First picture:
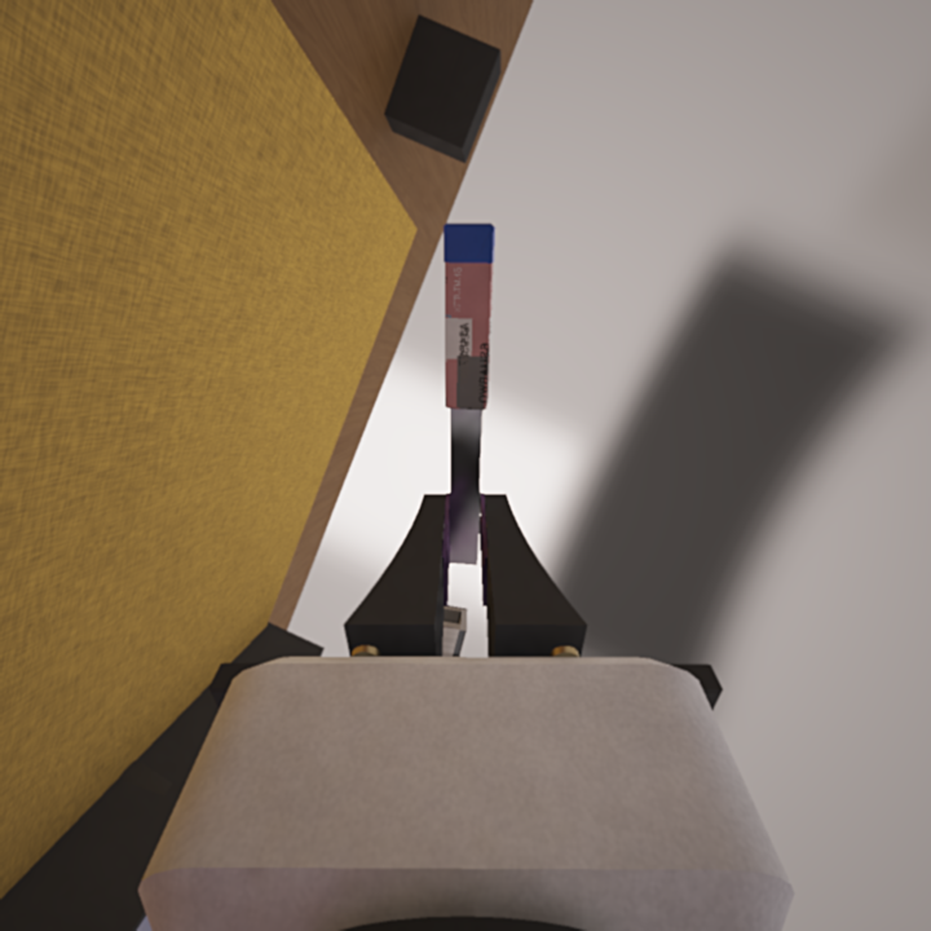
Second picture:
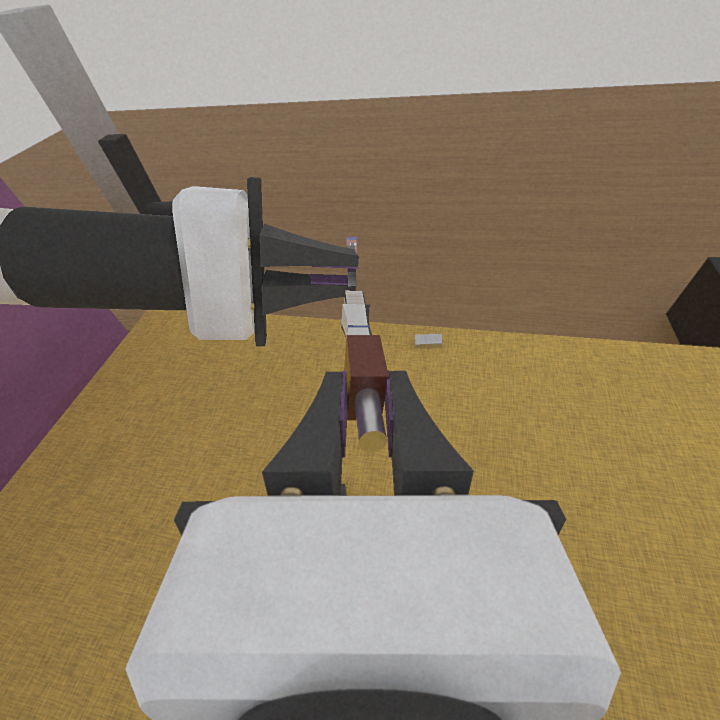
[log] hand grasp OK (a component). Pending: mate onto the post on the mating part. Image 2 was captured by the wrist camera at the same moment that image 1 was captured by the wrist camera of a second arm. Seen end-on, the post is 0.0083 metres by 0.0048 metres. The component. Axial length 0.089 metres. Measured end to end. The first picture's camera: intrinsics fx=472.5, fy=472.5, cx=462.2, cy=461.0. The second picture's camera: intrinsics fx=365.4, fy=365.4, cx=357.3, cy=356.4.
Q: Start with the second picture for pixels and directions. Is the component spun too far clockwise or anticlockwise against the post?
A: clockwise
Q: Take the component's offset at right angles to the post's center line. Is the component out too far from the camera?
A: Yes
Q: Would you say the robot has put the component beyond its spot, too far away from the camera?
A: Yes
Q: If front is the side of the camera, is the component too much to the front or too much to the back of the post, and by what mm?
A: Too much to the back, 5 mm.
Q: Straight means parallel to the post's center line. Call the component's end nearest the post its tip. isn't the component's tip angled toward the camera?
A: yes
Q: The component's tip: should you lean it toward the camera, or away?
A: away
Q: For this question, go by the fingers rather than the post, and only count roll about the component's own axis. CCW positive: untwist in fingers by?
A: +6°
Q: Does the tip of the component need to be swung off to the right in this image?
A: Yes.
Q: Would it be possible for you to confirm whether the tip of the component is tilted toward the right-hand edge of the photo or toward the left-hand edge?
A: It is tilted toward the left-hand edge.
